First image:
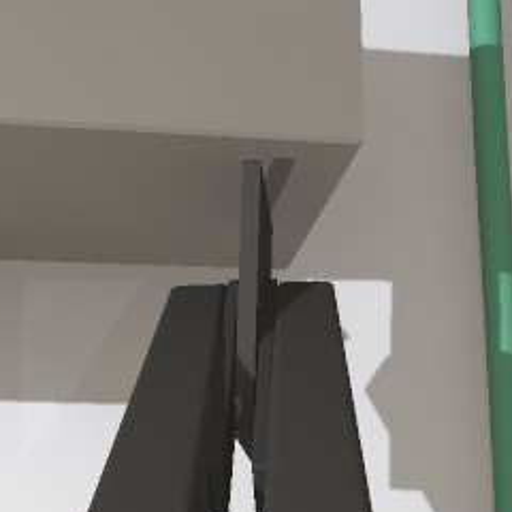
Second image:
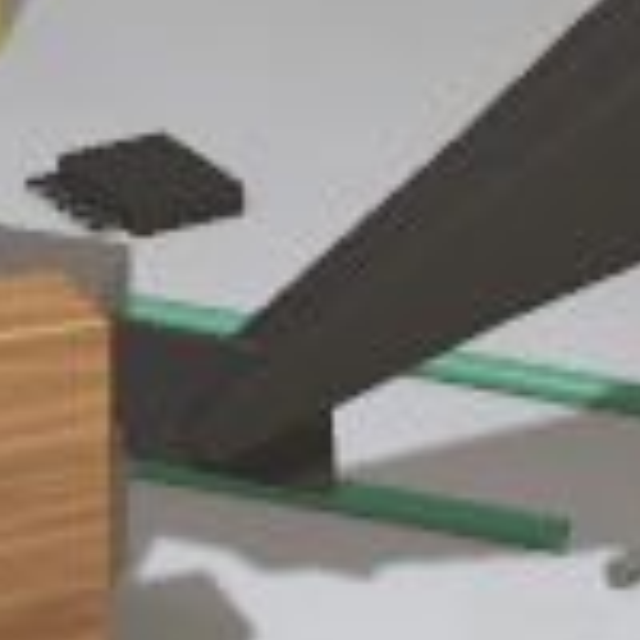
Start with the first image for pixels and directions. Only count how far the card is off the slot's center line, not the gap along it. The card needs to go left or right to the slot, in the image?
Right

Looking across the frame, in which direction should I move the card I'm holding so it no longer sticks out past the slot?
To the right.

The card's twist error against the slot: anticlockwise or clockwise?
The twist error is anticlockwise.

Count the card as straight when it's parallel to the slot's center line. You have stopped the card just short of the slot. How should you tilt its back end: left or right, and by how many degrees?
Right, 2°

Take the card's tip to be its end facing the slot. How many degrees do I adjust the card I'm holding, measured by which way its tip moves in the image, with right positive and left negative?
-2°
